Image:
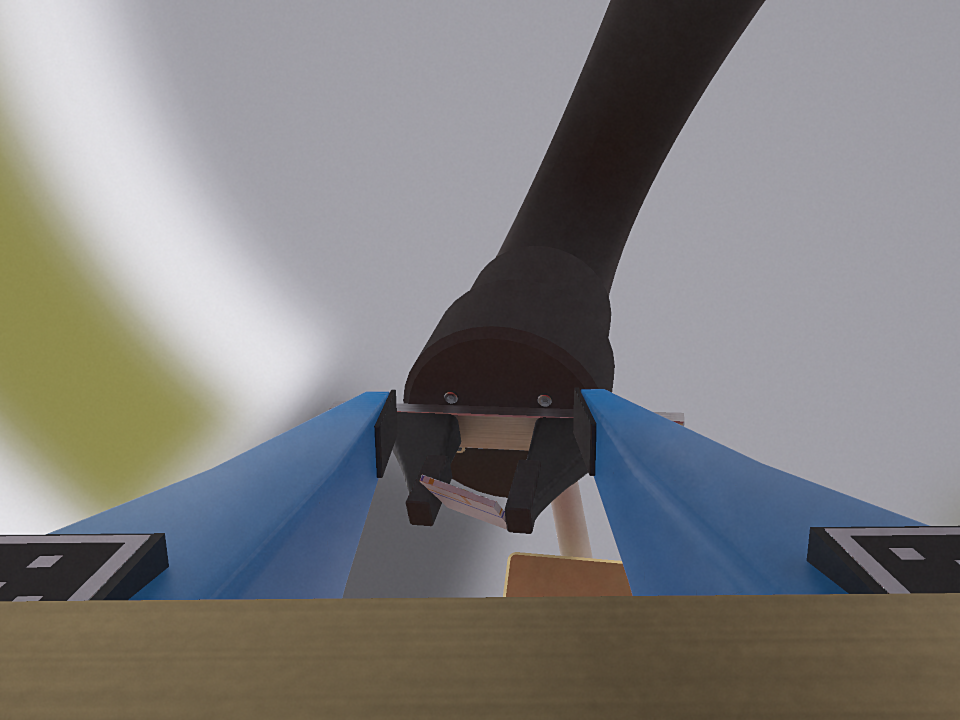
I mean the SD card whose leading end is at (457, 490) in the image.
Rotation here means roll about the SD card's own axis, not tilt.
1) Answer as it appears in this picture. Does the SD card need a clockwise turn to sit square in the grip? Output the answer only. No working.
No
